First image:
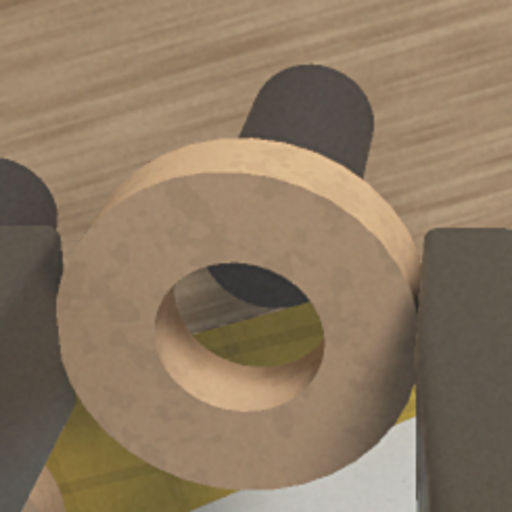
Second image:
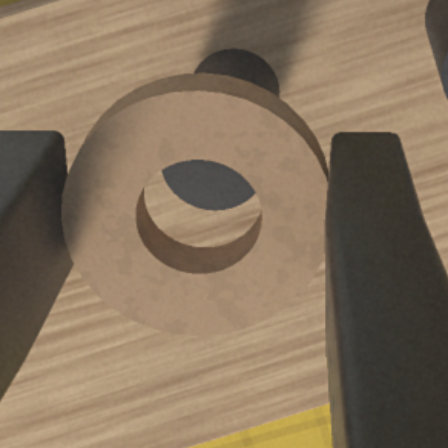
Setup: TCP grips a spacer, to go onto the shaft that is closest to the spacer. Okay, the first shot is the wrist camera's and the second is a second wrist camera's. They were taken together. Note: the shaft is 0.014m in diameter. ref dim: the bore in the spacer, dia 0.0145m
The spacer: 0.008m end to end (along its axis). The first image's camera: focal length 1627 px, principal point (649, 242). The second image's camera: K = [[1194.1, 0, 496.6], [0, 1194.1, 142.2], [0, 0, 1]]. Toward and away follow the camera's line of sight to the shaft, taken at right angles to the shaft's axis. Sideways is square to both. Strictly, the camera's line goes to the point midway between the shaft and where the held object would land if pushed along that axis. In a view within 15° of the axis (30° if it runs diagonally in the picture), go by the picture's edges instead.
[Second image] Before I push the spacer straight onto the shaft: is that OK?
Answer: Yes. It's lined up and straight, so guide it straight on.

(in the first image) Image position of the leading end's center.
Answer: (256, 297)

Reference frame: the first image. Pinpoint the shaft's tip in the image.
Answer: (273, 244)

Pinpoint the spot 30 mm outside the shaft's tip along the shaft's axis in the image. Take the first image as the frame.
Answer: (221, 401)

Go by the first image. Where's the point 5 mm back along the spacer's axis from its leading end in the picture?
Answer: (246, 322)

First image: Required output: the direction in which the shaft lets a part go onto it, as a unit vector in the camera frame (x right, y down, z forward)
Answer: [-0.07, -0.42, 0.91]

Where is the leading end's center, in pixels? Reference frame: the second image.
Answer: (204, 193)

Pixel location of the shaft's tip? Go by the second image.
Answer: (214, 161)

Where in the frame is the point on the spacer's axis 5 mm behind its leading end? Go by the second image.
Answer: (201, 208)

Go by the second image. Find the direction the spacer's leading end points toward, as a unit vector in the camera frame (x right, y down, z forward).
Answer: [-0.15, -0.32, 0.94]

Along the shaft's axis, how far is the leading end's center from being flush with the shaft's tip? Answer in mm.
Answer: 11.6 mm

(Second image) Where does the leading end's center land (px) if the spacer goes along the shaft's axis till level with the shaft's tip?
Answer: (213, 162)

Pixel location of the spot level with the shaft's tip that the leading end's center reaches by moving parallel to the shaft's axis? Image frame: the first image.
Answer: (273, 243)

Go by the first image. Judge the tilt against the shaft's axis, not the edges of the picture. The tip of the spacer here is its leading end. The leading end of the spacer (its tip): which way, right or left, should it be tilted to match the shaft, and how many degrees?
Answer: Left, 2°
